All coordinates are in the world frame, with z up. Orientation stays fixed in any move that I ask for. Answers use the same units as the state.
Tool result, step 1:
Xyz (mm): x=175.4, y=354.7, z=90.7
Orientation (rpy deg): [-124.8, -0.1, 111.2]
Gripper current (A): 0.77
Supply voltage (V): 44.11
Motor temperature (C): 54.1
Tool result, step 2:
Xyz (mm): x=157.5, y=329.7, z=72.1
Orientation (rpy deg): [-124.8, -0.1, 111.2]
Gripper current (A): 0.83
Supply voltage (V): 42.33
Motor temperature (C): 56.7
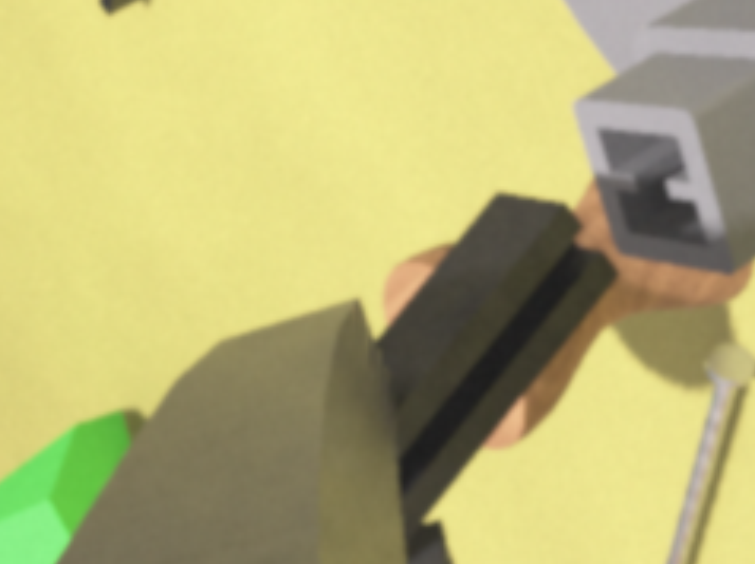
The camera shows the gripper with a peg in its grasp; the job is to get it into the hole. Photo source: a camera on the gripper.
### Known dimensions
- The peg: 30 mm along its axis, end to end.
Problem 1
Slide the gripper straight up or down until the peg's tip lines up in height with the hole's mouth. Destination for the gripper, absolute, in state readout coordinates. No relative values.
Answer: x=157.5, y=329.7, z=64.7

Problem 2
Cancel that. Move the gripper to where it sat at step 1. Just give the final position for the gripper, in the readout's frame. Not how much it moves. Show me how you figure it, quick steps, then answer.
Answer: Now at x=157.5, y=329.7, z=72.1
Move by x=17.9, y=25.0, z=18.6
x: 157.5 + 17.9 = 175.4
y: 329.7 + 25.0 = 354.7
z: 72.1 + 18.6 = 90.7
Answer: x=175.4, y=354.7, z=90.7

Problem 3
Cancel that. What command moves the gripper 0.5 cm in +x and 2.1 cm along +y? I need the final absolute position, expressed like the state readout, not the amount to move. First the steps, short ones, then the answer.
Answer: Now at x=157.5, y=329.7, z=72.1
Move by x=5.0, y=21.0, z=0.0
x: 157.5 + 5.0 = 162.5
y: 329.7 + 21.0 = 350.7
z: 72.1 + 0.0 = 72.1
Answer: x=162.5, y=350.7, z=72.1

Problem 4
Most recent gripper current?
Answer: 0.83 A
